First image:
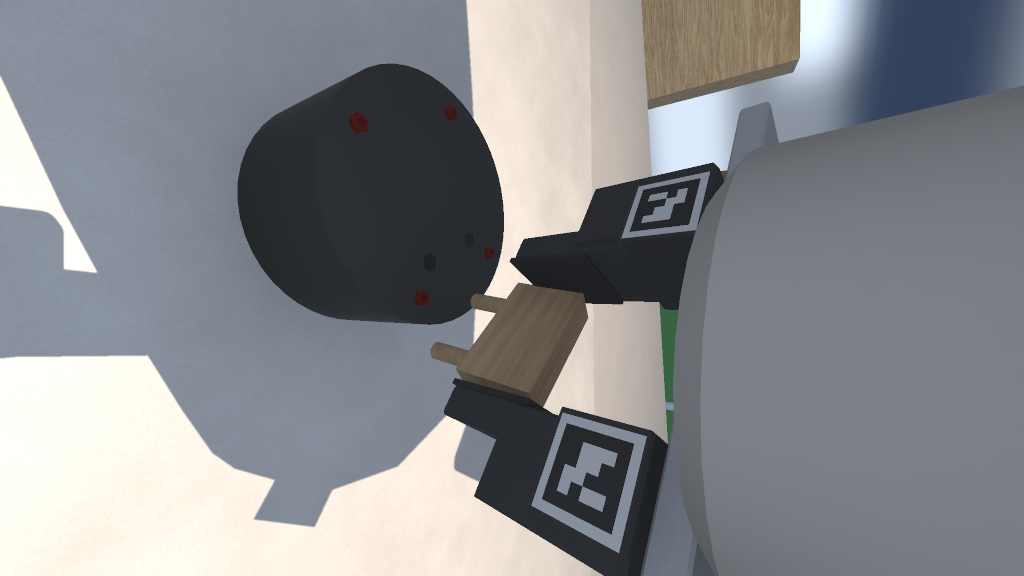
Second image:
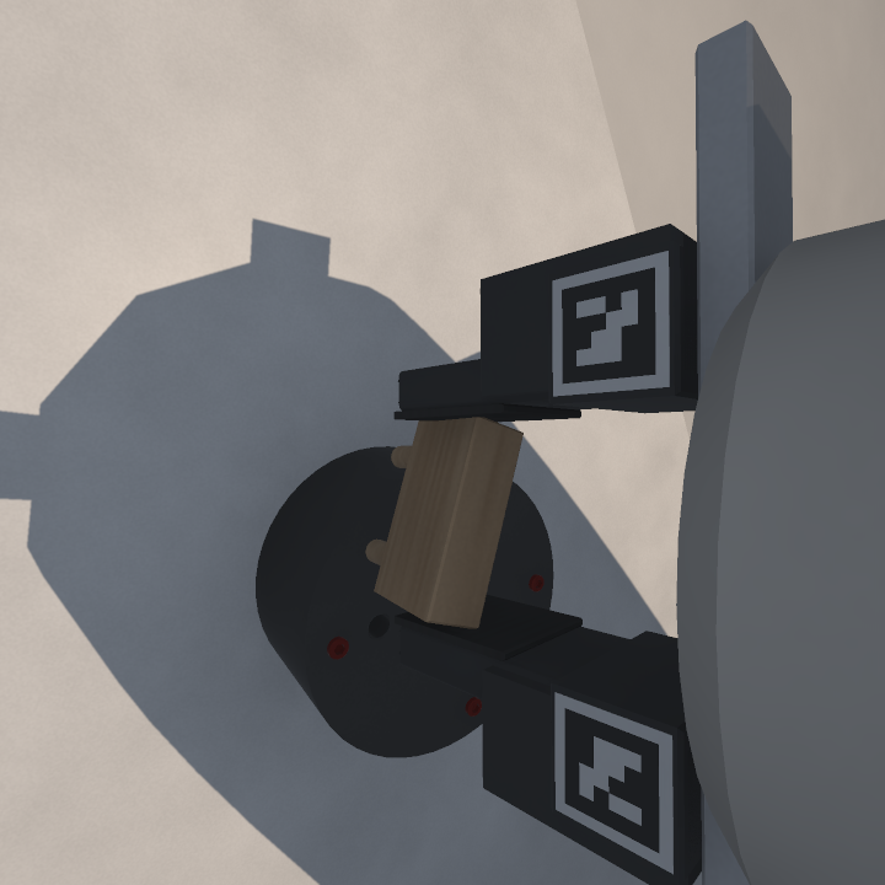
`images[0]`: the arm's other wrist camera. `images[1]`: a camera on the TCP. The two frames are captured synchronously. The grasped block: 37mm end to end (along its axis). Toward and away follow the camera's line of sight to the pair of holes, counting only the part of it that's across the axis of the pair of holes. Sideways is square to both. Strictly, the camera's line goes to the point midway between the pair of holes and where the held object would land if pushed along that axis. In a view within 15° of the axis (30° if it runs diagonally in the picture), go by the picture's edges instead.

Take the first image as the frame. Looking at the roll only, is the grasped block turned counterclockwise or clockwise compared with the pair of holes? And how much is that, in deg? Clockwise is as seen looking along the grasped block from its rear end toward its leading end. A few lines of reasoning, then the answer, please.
Across its leading end, its midline runs from (430, 356) to (478, 295)
Matched to the pair of holes, that would run from (426, 346) to (480, 304)
So it's rolled about 16° counterclockwise
Answer: 16° counterclockwise

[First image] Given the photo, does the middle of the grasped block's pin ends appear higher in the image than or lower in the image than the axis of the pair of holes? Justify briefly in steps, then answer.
Leading end at (455, 324), pair of holes at (452, 250)
Gap along the axis ≈ 5.6 mm
Pushed straight in, it lands at (442, 323)
Its miss has a component of 72.5 px toward the bottom of the picture
Scale that way ≈ 3.05 px/mm
Offset = 72.5 / 3.05 = 23.8 mm
Answer: Lower

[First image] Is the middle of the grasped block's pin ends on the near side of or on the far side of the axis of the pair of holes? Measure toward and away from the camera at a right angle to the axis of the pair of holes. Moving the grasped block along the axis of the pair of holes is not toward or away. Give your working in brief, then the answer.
The first image: leading end at (455, 324), pair of holes at (452, 250)
The second image: leading end at (388, 503), pair of holes at (402, 586)
Let g be the gap along the axis, d the offset away from the first image's camera, and s the offset downward in the first image
s ≈ 23.8 mm
In the first image it looks -1.2 mm out along the axis: 0.75 g + 0.65 d - 0.08 s = -1.2
In the second image it looks -13.6 mm across the axis (down is positive): 0.93 d - 0.36 s = -13.6
Solving: g = 5.6 mm, d = -5.4 mm
Answer: Near side

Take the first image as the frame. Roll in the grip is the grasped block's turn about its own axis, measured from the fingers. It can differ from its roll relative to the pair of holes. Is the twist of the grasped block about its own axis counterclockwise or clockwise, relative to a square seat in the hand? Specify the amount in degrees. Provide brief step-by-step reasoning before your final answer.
Across its leading end, its midline runs from (430, 356) to (478, 295)
Square in the fingers, that would run from (436, 362) to (473, 288)
So it's rolled about 17° clockwise
Answer: 17° clockwise

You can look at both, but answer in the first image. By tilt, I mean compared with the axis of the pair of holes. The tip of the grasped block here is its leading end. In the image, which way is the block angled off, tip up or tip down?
Tip up

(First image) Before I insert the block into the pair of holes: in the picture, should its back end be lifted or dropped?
Lifted
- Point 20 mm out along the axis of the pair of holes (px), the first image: (502, 246)
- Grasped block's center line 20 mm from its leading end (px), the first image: (508, 337)
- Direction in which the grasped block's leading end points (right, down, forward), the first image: [-0.84, -0.13, 0.53]
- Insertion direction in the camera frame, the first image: [-0.85, 0.01, 0.53]
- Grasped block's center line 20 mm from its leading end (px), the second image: (430, 512)
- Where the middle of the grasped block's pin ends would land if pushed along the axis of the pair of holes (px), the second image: (376, 498)
